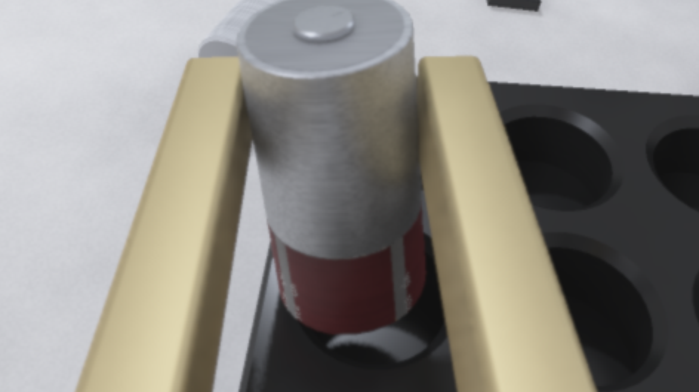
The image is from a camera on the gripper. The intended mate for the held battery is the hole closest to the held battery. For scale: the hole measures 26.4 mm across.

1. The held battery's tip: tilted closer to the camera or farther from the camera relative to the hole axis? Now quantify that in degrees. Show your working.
Tip at [351, 273]
50 mm back along its center line: [324, 27]
If it were straight, that would be at [355, 57]
The difference has a component of 33.7 px farther from the camera
At about 4.46 px/mm, that's 33.7 / 4.46 = 7.6 mm
Its rear end leans asin(7.6 / 50) = 9° that way, so its tip points closer to the camera
Final answer: 9° closer
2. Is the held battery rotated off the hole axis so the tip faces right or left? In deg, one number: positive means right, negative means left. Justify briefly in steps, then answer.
Tip at [351, 273]
50 mm back along its center line: [324, 27]
If it were straight, that would be at [355, 57]
The difference has a component of 34.1 px left
At about 7.05 px/mm, that's 34.1 / 7.05 = 4.8 mm
Its rear end leans asin(4.8 / 50) = 6° that way, so its tip points right
Final answer: 6
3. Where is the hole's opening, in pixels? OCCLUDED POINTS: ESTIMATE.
[375, 286]
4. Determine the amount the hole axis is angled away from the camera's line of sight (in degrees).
33
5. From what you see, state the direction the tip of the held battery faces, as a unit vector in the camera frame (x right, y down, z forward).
[0.09, 0.89, 0.45]
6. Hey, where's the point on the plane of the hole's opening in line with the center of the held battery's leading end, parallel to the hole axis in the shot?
[351, 285]
